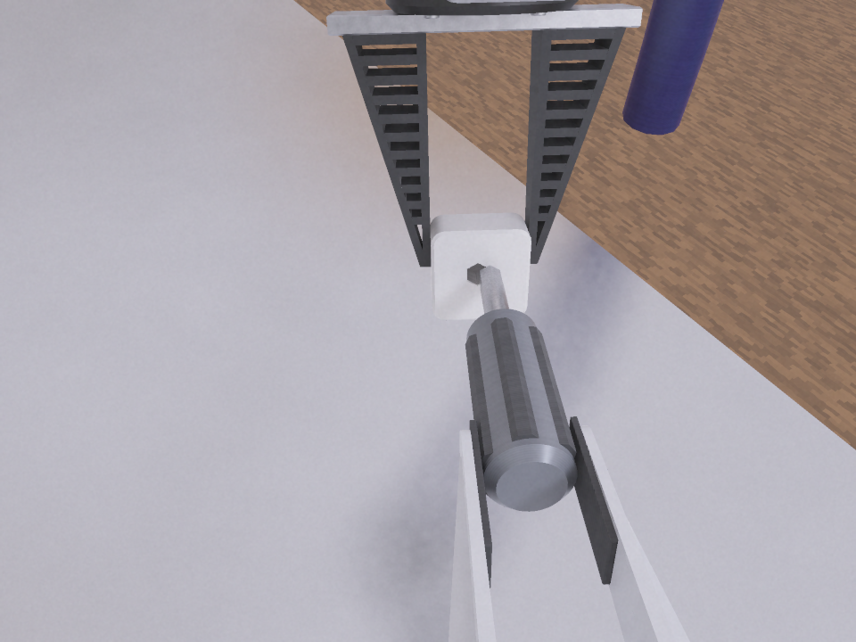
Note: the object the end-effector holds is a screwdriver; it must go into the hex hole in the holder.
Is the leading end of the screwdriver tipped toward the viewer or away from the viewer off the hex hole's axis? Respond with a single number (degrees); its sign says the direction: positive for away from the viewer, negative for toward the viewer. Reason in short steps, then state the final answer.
Leading end at (489, 274)
50 mm back along its center line: (504, 351)
If it were straight, that would be at (505, 346)
The difference has a component of 5.5 px away from the viewer
At about 2.59 px/mm, that's 5.5 / 2.59 = 2.1 mm
Its tail end leans asin(2.1 / 50) = 2° that way, so its leading end points toward the viewer
Final answer: -2

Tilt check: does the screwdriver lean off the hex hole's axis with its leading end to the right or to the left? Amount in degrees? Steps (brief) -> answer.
Leading end at (489, 274)
50 mm back along its center line: (504, 351)
If it were straight, that would be at (505, 346)
The difference has a component of 1.5 px to the left
At about 3.15 px/mm, that's 1.5 / 3.15 = 0.5 mm
Its tail end leans asin(0.5 / 50) = 1° that way, so its leading end points to the right
Final answer: 1° right

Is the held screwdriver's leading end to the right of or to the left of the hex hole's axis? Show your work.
Leading end at (489, 274), hex hole at (477, 274)
Gap along the axis ≈ 0.7 mm
Pushed straight in, it lands at (489, 273)
Its miss has a component of 11.6 px to the right
Scale that way ≈ 2.61 px/mm
Offset = 11.6 / 2.61 = 4.4 mm
Final answer: right
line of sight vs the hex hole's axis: 28°
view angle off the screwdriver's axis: 30°
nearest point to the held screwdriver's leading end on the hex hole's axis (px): (477, 275)
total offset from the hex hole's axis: 4.5 mm
